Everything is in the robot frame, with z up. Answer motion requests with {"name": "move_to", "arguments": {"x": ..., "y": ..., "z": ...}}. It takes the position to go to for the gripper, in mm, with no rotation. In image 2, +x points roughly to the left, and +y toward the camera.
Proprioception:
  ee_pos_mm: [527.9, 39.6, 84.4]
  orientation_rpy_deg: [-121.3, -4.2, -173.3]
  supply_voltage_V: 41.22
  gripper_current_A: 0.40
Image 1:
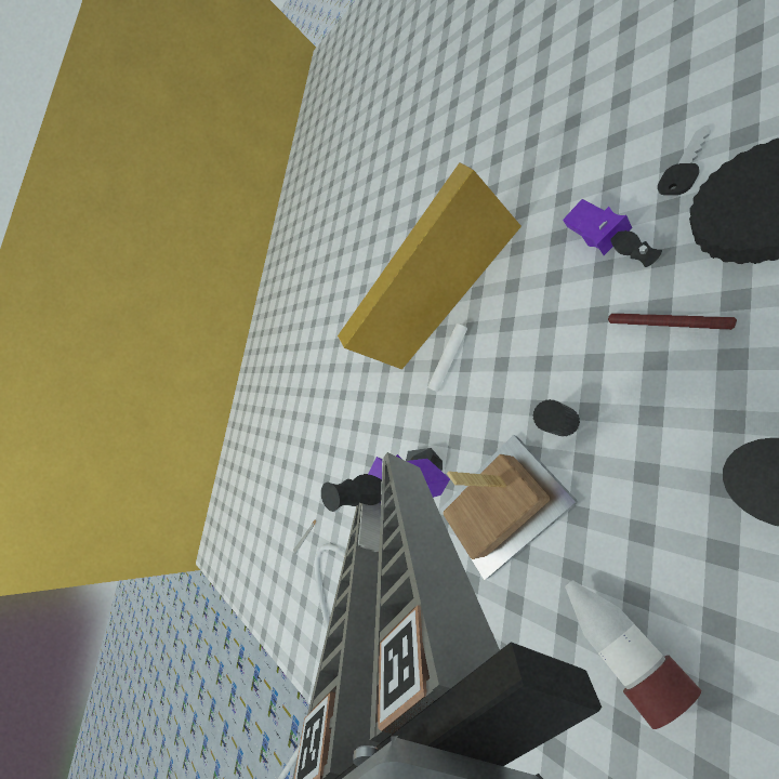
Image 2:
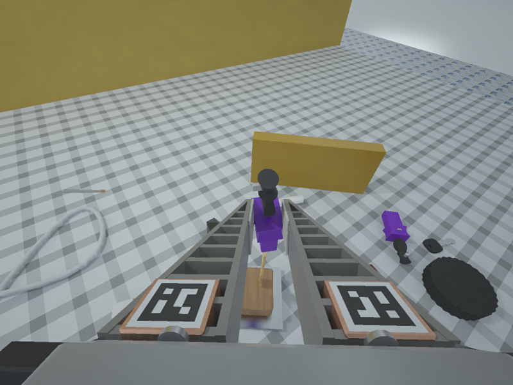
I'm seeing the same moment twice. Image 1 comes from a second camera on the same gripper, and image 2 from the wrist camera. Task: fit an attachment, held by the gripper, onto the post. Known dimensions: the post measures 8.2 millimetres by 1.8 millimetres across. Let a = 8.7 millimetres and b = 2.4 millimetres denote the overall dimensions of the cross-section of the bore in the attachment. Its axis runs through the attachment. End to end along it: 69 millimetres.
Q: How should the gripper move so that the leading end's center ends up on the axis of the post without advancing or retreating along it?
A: {"name": "move_to", "arguments": {"x": 528.0, "y": 39.6, "z": 84.4}}
